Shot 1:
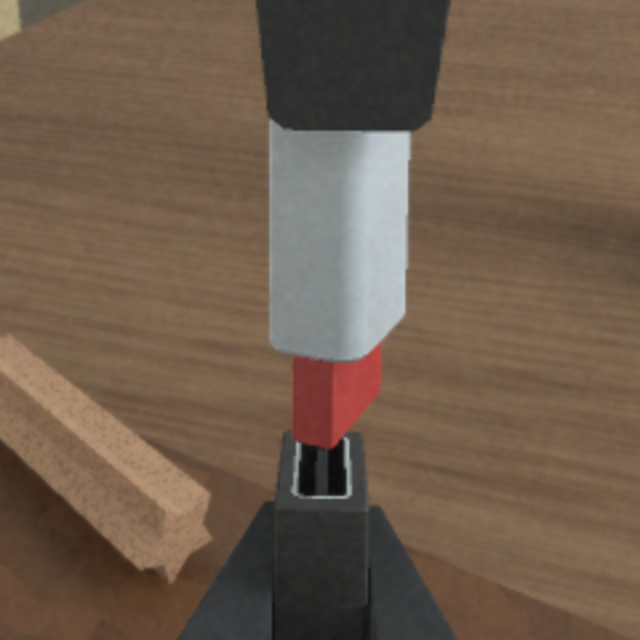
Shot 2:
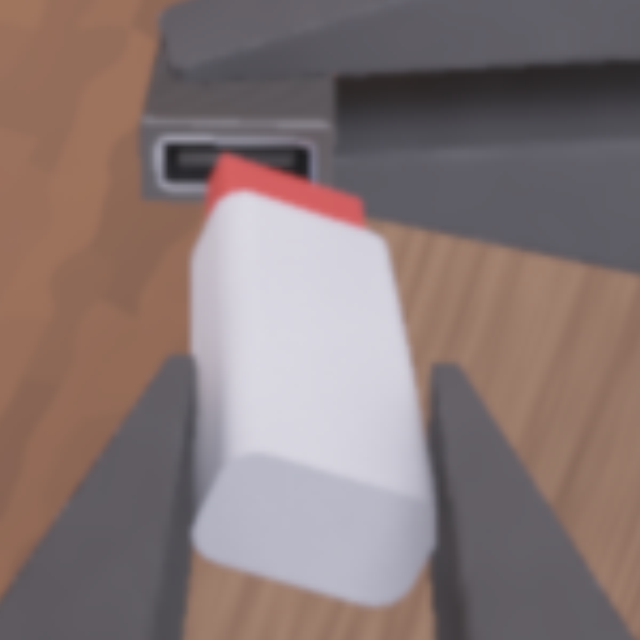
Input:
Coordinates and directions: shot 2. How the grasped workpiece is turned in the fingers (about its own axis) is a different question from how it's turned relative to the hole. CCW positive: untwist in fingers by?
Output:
+22°

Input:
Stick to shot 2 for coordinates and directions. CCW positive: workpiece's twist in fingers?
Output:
-22°

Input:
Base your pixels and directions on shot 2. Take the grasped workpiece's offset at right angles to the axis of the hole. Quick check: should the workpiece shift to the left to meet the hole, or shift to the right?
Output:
It should shift to the left.

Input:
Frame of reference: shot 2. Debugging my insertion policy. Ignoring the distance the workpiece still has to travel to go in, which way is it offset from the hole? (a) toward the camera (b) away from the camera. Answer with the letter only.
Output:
a

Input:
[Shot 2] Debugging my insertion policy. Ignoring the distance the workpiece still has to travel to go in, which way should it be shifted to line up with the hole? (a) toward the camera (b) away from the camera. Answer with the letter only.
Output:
b

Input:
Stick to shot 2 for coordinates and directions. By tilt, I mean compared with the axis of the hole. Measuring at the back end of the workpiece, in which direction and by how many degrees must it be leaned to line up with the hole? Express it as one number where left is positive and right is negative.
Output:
+5°

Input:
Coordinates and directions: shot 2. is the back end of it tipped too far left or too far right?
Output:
right

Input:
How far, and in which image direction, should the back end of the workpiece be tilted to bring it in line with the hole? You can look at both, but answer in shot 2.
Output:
5° to the left

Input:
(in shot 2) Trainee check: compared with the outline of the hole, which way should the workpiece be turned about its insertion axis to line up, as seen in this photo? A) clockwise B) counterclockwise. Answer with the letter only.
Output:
B

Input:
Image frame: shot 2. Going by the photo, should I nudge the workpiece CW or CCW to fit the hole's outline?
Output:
Nudge it 22° CCW.
